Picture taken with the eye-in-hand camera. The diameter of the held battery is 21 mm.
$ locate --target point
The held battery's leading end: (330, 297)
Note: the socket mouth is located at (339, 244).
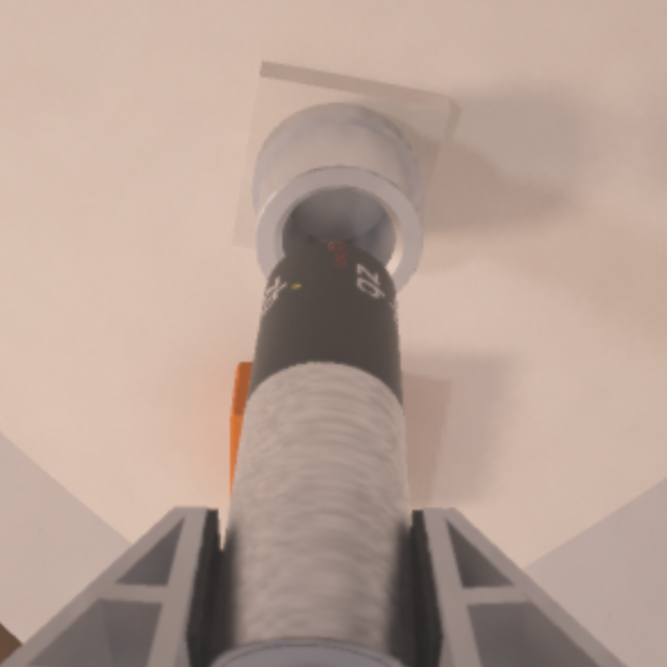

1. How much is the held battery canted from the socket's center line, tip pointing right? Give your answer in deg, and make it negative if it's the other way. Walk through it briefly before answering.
Tip at (330, 297)
50 mm back along its center line: (318, 542)
If it were straight, that would be at (335, 538)
The difference has a component of 17.3 px left
At about 8.88 px/mm, that's 17.3 / 8.88 = 1.9 mm
Its back end leans asin(1.9 / 50) = 2° that way, so its tip points right
Answer: 2
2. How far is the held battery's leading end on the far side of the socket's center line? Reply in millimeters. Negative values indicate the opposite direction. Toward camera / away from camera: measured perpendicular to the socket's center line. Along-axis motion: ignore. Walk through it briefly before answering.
Tip at (330, 297), socket at (339, 244)
Gap along the axis ≈ 25.2 mm
Pushed straight in, it lands at (329, 224)
Its miss has a component of 20.1 px closer to the camera
Scale that way ≈ 4.71 px/mm
Offset = 20.1 / 4.71 = 4.3 mm
Answer: -4.3
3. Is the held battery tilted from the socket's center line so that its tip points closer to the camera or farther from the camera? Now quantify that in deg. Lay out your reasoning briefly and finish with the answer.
Tip at (330, 297)
50 mm back along its center line: (318, 542)
If it were straight, that would be at (335, 538)
The difference has a component of 4.1 px farther from the camera
At about 5.71 px/mm, that's 4.1 / 5.71 = 0.7 mm
Its back end leans asin(0.7 / 50) = 1° that way, so its tip points closer to the camera
Answer: 1° closer
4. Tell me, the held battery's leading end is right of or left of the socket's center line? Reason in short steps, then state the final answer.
Tip at (330, 297), socket at (339, 244)
Gap along the axis ≈ 25.2 mm
Pushed straight in, it lands at (329, 224)
Its miss has a component of 9.3 px left
Scale that way ≈ 5.35 px/mm
Offset = 9.3 / 5.35 = 1.7 mm
Answer: left
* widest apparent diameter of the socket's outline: 115 px
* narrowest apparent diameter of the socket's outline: 100 px
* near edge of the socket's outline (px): (337, 192)
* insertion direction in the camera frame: [-0.01, -0.55, 0.84]
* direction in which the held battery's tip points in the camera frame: [0.03, -0.56, 0.83]
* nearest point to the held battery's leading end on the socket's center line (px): (341, 319)
